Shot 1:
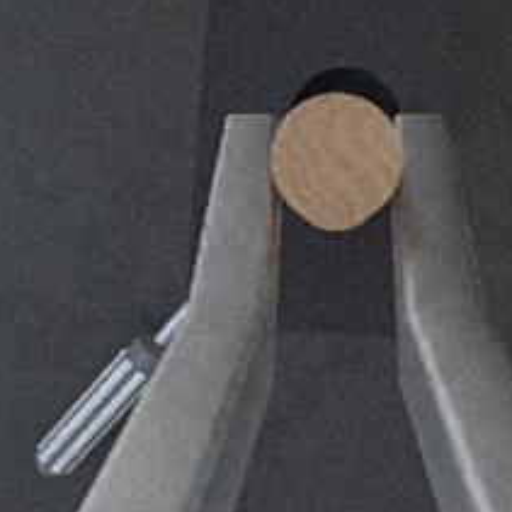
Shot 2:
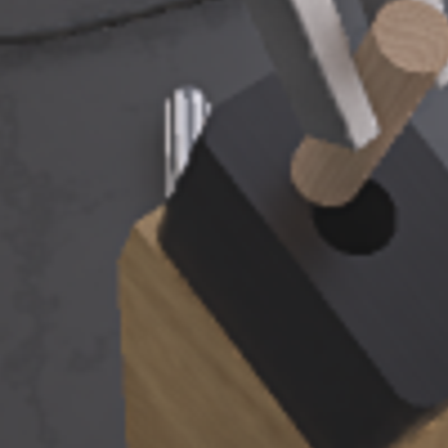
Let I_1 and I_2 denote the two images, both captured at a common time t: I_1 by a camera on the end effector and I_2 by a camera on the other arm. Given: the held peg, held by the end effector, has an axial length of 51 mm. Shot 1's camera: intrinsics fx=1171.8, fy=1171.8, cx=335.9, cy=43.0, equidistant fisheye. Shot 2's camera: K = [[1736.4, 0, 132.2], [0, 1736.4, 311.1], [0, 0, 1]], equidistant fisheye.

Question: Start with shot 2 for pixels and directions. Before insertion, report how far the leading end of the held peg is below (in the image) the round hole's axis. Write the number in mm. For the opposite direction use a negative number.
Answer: -7

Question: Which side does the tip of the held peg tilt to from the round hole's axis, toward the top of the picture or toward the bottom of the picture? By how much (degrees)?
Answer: Up, 0.1°

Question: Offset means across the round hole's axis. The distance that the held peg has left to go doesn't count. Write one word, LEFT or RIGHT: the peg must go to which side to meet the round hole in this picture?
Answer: RIGHT

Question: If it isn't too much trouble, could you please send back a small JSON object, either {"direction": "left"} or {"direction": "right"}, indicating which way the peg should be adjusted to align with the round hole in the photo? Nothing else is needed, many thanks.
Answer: {"direction": "right"}

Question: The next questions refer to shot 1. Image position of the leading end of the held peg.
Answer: [336, 185]

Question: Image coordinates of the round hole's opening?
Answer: [344, 122]

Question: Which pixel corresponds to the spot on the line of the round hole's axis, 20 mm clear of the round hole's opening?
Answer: [345, 106]

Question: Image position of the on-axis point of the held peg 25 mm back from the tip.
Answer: [336, 174]

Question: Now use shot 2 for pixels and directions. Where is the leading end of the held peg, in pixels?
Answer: [326, 172]

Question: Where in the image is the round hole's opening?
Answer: [354, 213]

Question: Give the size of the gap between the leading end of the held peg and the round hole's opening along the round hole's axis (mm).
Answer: 0 mm

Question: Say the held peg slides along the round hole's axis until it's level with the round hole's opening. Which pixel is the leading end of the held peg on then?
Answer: [326, 172]

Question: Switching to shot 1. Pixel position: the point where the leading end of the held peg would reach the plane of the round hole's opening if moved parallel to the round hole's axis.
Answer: [336, 185]
